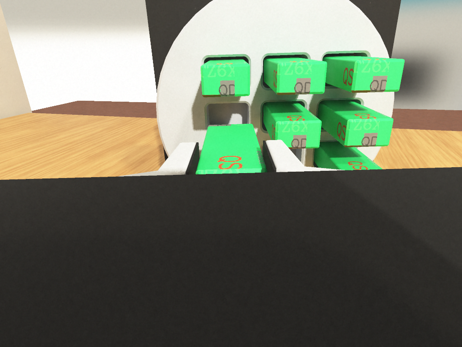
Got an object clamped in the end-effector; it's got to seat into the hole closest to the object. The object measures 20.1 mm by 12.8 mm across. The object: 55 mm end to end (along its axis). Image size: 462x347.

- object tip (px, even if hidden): [230, 137]
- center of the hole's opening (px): [228, 118]
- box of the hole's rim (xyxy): [206, 102, 249, 133]
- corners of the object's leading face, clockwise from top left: [210, 126], [250, 125], [250, 148], [211, 149]
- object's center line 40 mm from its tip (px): [231, 171]
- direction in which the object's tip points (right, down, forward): [-0.01, -0.39, 0.92]
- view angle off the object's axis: 16°
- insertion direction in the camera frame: [0.00, -0.39, 0.92]

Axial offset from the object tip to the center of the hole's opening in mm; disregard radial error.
Unclear when looking along the axis: roughly 33 to 51 mm. A side view would settle it.
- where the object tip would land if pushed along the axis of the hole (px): [230, 120]
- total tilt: 0°
